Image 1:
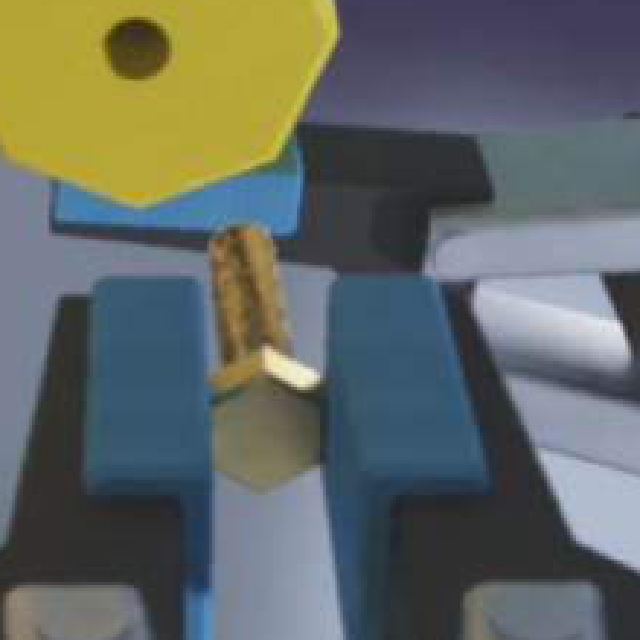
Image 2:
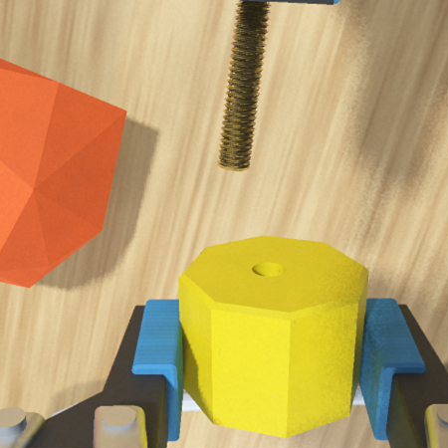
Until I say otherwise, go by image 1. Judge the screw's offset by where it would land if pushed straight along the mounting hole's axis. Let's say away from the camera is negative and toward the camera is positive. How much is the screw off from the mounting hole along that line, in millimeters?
-7.2 mm
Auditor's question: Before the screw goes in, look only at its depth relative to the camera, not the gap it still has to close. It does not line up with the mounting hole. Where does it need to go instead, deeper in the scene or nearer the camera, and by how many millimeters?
Nearer the camera, 7.2 mm
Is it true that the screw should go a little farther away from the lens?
No
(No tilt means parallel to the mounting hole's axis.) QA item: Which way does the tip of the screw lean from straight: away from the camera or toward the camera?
The tip leans 7° away from the camera.
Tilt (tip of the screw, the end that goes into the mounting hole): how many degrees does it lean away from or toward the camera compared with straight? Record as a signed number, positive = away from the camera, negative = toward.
7°
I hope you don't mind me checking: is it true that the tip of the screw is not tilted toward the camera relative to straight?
Yes
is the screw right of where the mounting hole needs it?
yes
